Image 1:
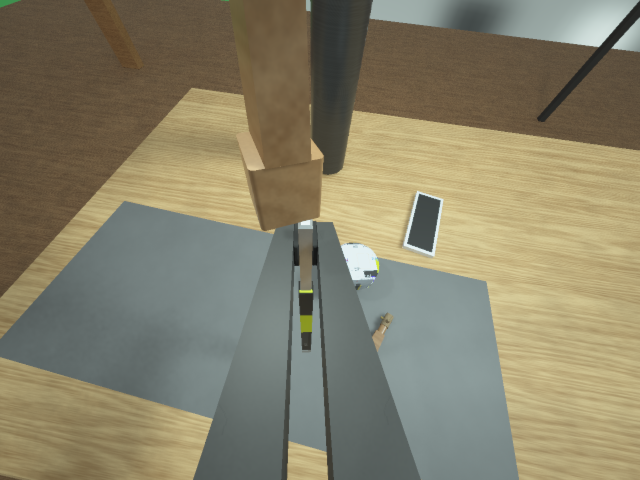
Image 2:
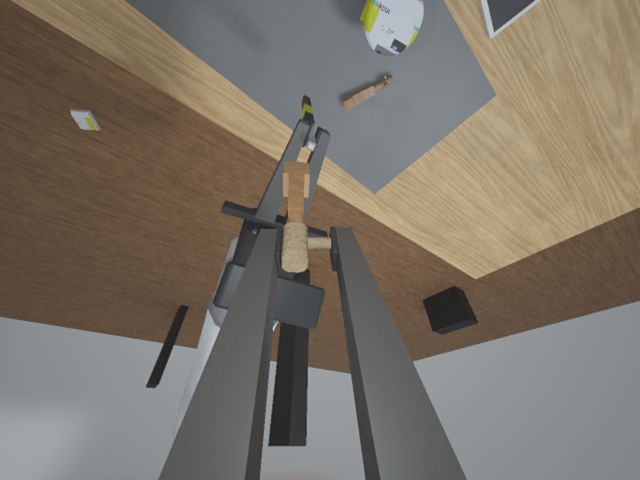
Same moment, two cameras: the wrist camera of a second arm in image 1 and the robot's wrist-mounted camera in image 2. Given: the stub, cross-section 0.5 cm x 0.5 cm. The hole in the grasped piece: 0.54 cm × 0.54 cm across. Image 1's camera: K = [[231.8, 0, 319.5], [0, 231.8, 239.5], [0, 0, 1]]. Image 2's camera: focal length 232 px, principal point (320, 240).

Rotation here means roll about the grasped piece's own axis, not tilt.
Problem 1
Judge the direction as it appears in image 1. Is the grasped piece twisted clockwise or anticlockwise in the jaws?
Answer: clockwise

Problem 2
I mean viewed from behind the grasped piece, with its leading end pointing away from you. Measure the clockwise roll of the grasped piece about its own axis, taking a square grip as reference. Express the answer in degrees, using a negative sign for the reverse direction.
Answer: 4
